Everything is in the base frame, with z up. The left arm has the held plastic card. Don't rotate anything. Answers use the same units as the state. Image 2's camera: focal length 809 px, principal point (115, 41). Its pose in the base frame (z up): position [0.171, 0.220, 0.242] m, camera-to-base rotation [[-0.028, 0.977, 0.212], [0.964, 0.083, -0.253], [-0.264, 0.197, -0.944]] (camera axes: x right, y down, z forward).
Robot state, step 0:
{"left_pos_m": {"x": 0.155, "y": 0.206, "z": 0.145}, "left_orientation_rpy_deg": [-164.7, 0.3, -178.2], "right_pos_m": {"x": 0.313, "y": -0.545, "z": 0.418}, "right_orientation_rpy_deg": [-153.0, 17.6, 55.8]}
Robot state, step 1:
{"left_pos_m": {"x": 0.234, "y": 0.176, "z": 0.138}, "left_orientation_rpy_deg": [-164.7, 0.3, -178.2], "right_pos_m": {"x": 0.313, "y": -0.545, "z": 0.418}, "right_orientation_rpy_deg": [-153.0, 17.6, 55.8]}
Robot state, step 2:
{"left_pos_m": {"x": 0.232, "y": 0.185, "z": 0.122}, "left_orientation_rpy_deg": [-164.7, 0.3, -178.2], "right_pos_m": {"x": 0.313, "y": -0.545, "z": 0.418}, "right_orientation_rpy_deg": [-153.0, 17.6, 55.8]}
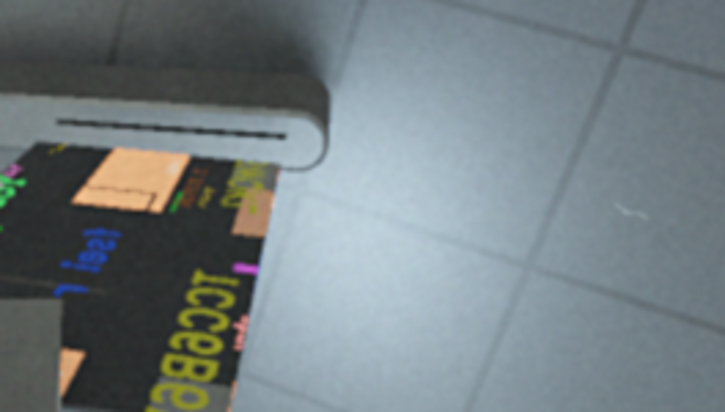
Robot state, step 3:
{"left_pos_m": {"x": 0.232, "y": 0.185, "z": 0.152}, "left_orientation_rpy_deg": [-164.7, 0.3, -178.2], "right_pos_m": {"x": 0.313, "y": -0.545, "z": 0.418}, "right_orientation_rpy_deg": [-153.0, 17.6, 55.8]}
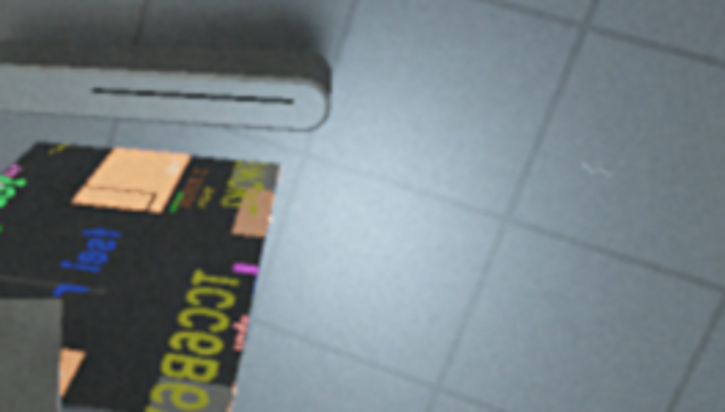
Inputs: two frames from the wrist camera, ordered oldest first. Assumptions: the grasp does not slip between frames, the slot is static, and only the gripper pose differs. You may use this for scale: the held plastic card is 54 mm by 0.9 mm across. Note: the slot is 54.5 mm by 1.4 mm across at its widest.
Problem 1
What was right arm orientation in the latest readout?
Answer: [-153.0, 17.6, 55.8]

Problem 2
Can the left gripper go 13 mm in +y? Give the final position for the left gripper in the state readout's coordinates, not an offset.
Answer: {"x": 0.232, "y": 0.198, "z": 0.152}
